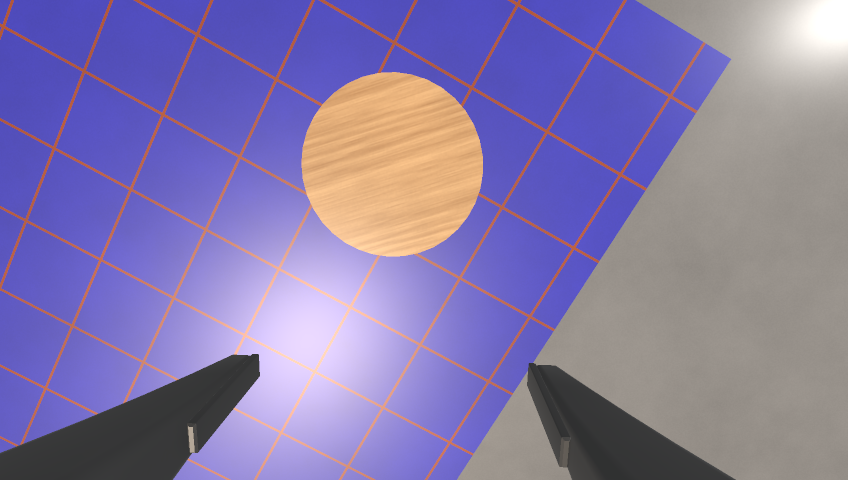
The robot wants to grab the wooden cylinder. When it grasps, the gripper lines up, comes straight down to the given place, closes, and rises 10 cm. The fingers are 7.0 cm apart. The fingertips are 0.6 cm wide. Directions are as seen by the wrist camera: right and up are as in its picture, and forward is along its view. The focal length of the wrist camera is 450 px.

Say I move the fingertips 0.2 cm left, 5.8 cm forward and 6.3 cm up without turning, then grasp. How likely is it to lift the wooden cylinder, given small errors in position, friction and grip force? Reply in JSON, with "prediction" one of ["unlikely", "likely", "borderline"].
{"prediction": "likely"}

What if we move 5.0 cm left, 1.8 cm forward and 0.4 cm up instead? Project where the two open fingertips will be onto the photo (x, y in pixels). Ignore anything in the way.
[117, 335] and [348, 343]

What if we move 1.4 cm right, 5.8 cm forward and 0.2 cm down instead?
[350, 327] and [530, 333]

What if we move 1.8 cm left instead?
[193, 364] and [459, 373]

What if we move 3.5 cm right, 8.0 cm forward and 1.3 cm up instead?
[405, 284] and [565, 289]
